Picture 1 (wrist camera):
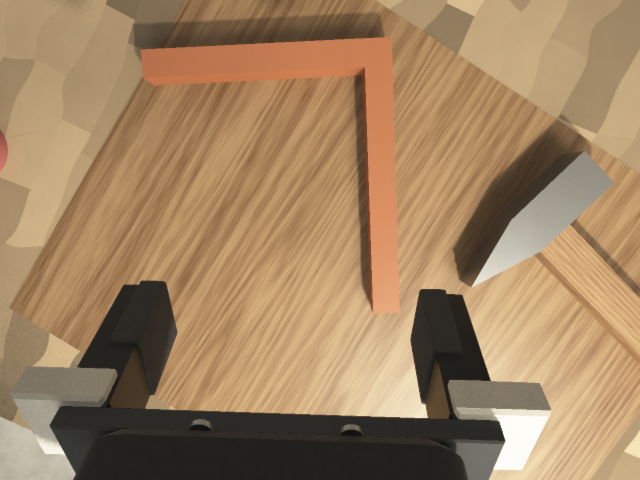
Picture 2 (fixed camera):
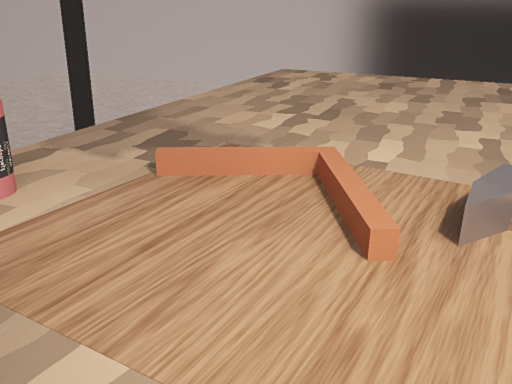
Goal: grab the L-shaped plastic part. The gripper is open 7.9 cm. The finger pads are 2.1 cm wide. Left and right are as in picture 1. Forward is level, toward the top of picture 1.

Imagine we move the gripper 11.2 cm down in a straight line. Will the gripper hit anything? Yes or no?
No
